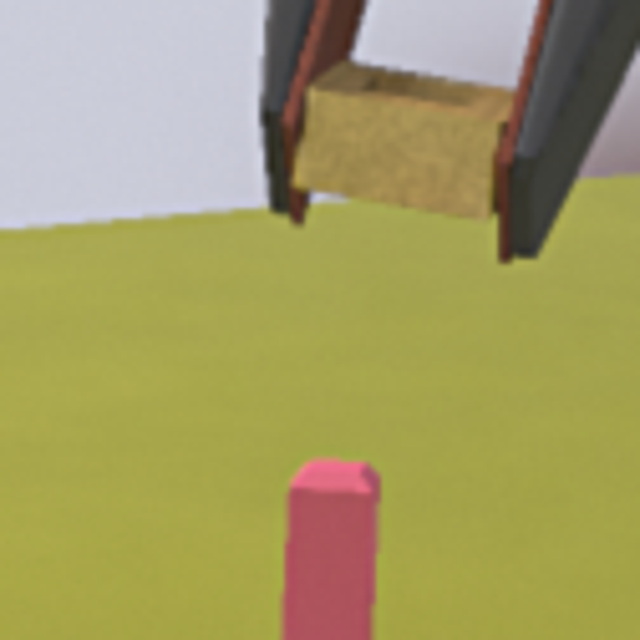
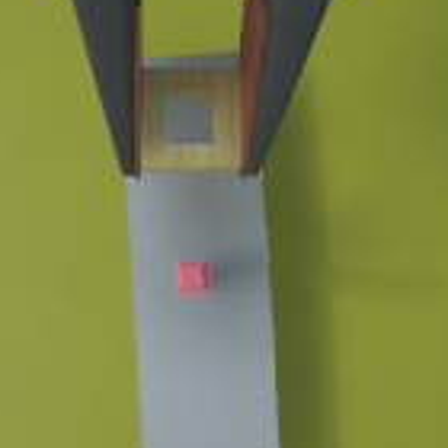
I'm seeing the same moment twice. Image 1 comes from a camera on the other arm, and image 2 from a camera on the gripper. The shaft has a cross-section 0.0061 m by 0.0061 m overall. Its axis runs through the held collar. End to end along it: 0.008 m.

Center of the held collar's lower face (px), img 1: [407, 187]
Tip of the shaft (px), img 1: [336, 466]
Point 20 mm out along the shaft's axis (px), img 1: [349, 194]
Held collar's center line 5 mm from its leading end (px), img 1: [416, 127]
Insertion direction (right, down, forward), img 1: [-0.05, 1.00, -0.05]
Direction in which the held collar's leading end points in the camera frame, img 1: [-0.15, 0.99, 0.01]
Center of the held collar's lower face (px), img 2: [188, 123]
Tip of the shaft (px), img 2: [192, 276]
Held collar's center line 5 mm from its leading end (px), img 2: [190, 119]
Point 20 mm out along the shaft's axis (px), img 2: [188, 277]
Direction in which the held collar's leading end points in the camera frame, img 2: [0.01, 0.09, 1.00]
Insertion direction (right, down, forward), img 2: [0.12, 0.14, 0.98]
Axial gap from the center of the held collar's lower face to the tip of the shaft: 17 mm
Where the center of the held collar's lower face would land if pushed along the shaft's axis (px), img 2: [191, 139]
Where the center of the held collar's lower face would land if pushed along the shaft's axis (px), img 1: [396, 401]
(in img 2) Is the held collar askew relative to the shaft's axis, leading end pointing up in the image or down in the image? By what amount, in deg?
Up, 3 degrees
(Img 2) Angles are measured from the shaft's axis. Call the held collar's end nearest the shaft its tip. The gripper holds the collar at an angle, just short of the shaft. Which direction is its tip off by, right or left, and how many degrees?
Left, 6 degrees
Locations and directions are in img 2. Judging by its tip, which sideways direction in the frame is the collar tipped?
Left
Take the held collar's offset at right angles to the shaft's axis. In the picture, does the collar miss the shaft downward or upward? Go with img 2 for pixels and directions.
It misses upward in the picture.
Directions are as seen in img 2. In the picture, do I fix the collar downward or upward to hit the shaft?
Fix it downward in the picture.
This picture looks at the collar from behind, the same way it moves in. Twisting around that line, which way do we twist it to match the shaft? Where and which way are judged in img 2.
Counterclockwise.
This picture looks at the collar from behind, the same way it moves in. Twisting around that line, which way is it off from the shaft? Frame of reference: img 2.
Clockwise.
